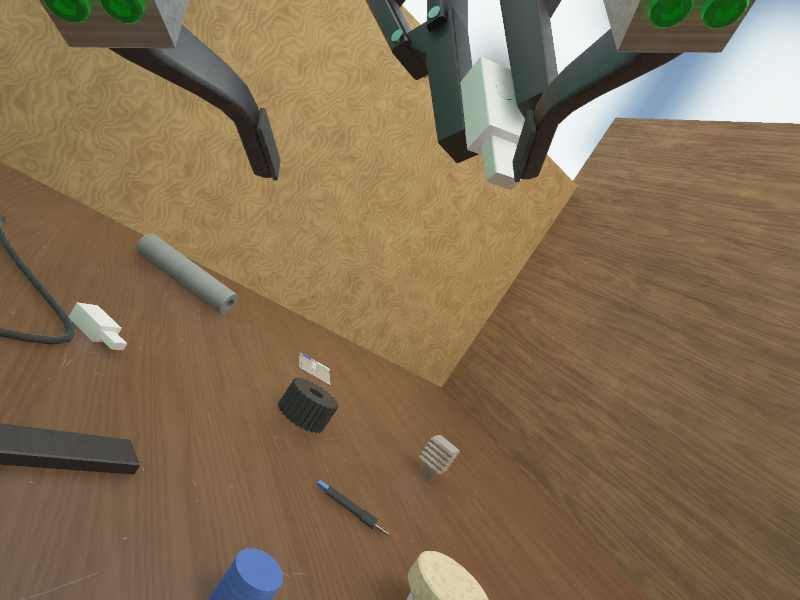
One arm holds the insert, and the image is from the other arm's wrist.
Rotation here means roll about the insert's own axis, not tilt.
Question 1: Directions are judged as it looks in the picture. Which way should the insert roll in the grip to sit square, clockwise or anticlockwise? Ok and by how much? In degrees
Clockwise, 28.4°
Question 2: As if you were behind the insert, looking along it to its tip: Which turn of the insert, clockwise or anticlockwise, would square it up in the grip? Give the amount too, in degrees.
Anticlockwise, 28.4°
